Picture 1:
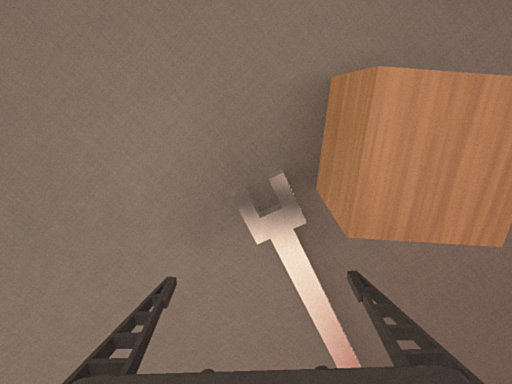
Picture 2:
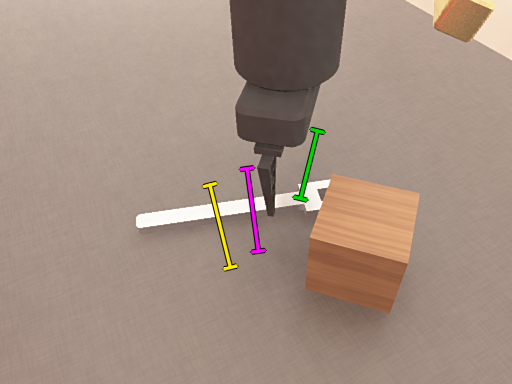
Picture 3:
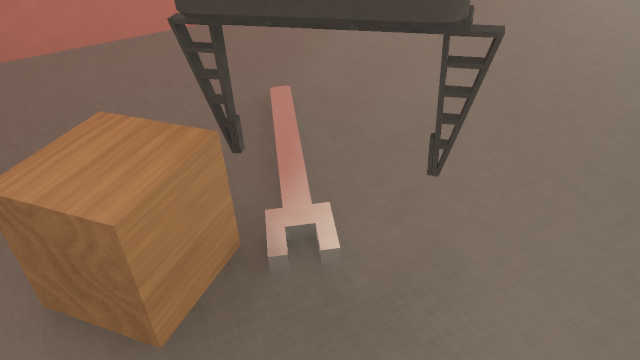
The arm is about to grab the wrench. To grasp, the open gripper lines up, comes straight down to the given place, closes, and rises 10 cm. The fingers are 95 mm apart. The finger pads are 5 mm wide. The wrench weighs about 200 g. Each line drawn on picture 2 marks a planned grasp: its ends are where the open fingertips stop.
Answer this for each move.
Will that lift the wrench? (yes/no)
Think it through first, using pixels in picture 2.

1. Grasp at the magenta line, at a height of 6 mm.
Open fingertips: (247, 168) and (258, 251)
Way in: clear.
The fingers overlap it by 3 mm from their tips.
Width at the pads: 14 mm
Once gripped, the pads press on it head-on.
Weight: about 200 g
Center of mass: (249, 208), 2 mm horizontally from the middle of where it's gripped
The pads can hold that.
Answer: yes
